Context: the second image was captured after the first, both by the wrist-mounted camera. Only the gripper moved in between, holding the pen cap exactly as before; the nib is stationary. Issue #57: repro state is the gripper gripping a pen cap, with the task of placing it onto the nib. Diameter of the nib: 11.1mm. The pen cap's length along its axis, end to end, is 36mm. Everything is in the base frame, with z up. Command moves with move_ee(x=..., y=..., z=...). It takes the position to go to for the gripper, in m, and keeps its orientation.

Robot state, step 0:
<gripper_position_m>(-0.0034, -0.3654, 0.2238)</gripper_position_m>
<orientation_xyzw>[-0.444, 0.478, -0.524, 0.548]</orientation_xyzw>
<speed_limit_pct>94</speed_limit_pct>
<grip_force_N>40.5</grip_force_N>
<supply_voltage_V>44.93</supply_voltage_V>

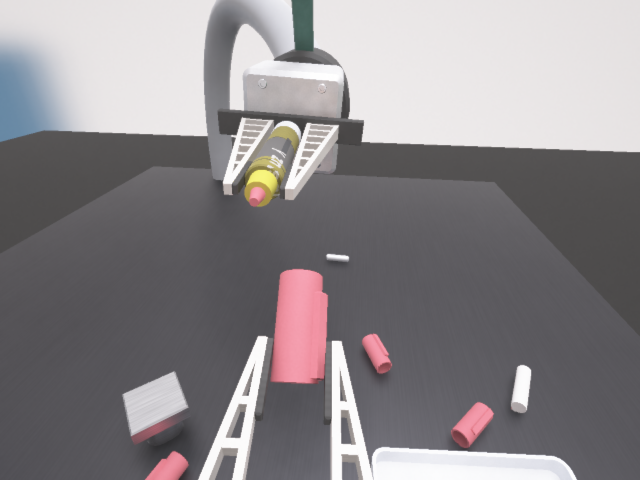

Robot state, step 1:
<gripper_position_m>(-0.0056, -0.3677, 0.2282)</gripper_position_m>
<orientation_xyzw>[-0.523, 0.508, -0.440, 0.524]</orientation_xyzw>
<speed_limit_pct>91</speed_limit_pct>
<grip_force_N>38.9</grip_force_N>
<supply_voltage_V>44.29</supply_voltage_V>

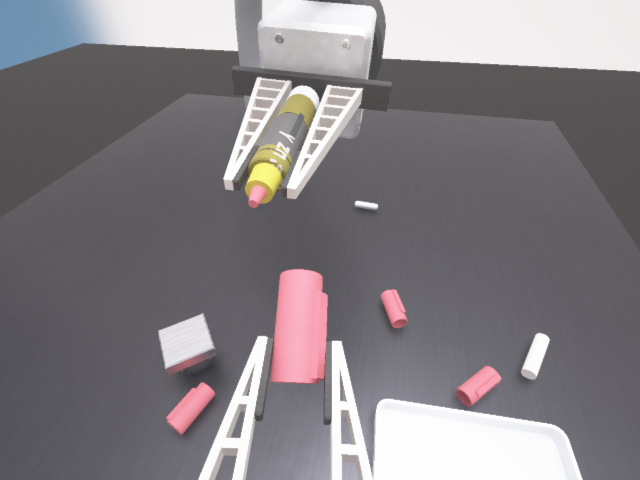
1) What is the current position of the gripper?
(-0.0056, -0.3677, 0.2282)

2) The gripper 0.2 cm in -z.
move_ee(x=-0.0056, y=-0.3677, z=0.2262)

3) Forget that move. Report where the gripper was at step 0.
(-0.0034, -0.3654, 0.2238)
